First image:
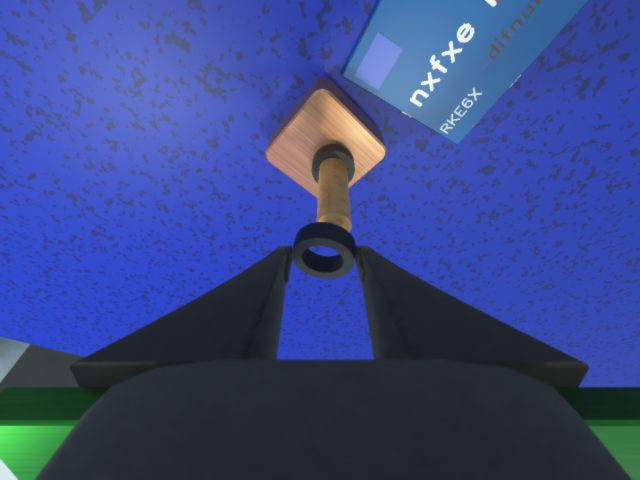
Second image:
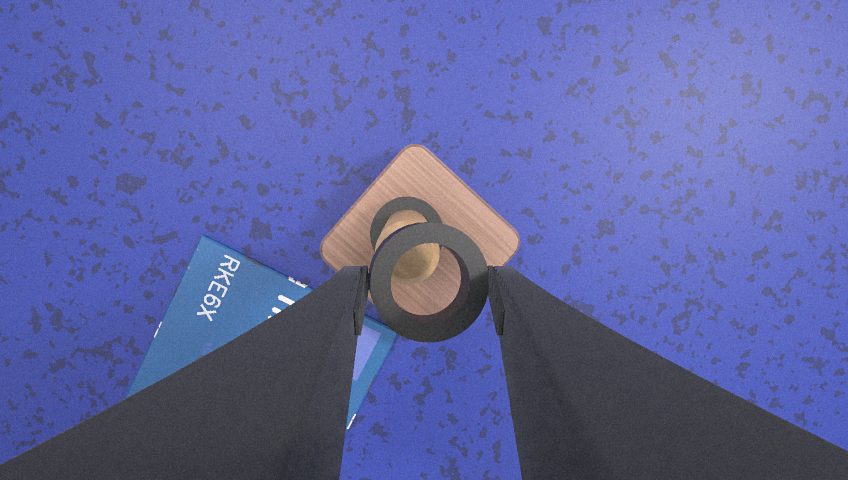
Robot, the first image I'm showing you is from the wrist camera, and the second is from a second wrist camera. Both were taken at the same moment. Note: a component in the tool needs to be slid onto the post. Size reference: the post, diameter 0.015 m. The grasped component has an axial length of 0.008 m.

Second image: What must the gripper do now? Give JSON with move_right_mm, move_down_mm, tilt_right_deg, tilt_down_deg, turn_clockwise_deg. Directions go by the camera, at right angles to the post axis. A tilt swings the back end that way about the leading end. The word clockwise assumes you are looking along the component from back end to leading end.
{"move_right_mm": -3.5, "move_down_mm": -3.6, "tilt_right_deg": -7, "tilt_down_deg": 3, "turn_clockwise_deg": 0}
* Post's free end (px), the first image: (333, 229)
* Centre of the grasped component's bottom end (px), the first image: (325, 243)
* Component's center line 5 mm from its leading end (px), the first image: (323, 253)
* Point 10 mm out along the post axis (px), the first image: (334, 246)
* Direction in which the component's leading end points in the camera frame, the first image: [0.14, -0.73, 0.67]
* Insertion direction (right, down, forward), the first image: [0.03, -0.70, 0.72]
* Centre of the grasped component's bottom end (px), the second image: (424, 278)
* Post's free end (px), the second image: (407, 253)
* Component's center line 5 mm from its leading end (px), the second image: (428, 281)
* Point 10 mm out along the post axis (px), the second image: (407, 259)
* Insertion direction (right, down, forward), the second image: [-0.03, -0.13, 0.99]
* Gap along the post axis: 12 mm
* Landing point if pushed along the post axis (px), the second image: (422, 269)
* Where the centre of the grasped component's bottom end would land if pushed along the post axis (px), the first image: (325, 222)

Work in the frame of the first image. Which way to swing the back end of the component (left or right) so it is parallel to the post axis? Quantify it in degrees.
Right, 7°

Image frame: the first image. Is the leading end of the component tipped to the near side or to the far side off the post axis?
Near side
